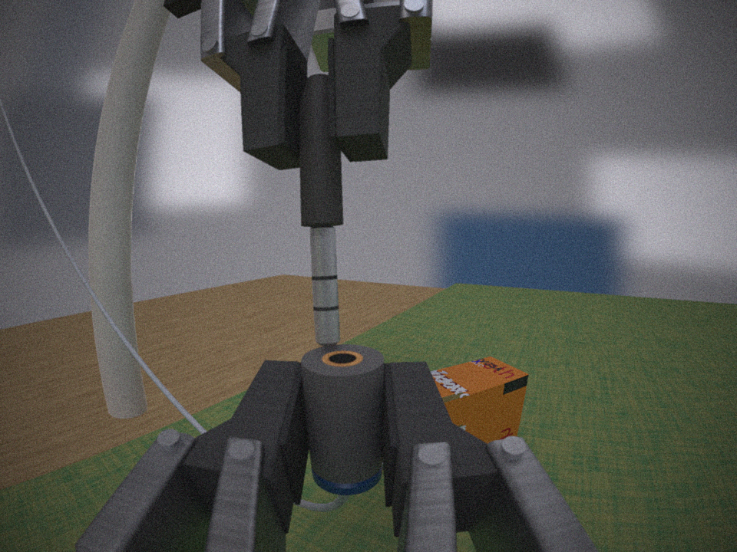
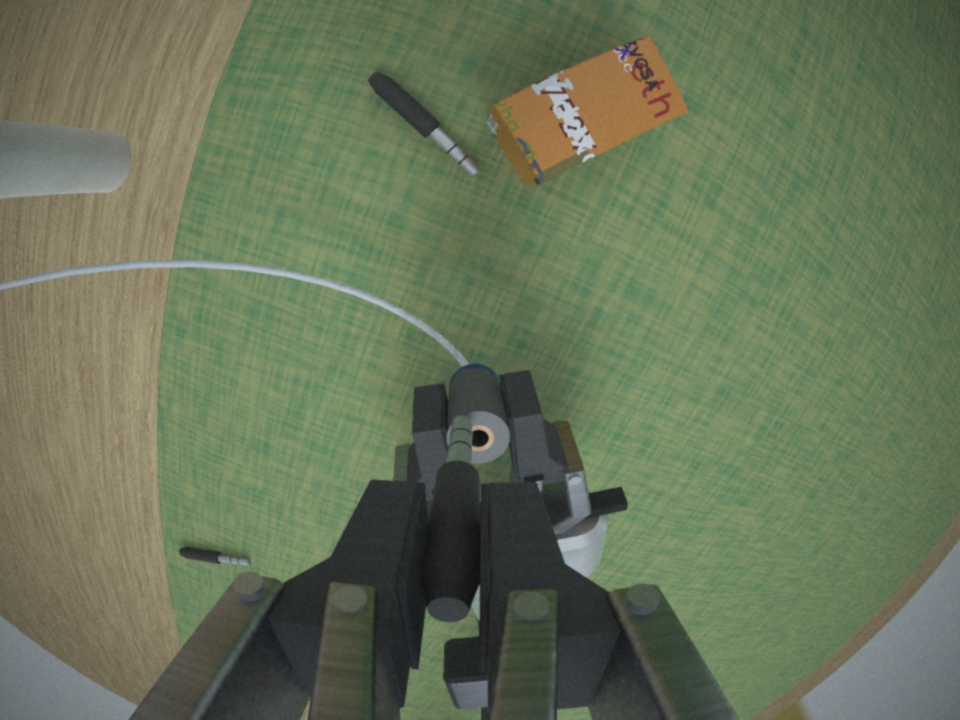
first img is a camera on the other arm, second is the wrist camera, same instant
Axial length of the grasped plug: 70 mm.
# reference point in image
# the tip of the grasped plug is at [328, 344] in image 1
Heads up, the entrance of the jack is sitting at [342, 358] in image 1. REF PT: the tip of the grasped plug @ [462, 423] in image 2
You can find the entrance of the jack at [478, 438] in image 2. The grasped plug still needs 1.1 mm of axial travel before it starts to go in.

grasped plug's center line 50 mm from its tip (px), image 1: [320, 148]
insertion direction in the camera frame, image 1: [0.01, 0.99, 0.15]
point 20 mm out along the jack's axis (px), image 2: [481, 478]
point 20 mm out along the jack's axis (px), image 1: [340, 274]
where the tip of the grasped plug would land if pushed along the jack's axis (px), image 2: [462, 421]
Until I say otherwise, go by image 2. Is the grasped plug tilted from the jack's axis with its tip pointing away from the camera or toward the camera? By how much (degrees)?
away, 5.1°
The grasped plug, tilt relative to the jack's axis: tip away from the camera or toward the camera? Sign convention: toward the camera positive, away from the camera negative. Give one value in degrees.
-5.1
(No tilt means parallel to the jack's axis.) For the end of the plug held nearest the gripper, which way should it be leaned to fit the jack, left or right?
right
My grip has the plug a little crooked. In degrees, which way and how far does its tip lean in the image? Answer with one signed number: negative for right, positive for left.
-2.3°
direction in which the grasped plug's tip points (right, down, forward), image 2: [0.01, -0.31, 0.95]
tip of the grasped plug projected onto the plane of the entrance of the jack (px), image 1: [328, 348]
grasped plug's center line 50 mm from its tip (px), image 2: [453, 532]
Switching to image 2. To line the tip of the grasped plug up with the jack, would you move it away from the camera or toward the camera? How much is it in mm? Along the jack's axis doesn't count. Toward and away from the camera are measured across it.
away, 6 mm
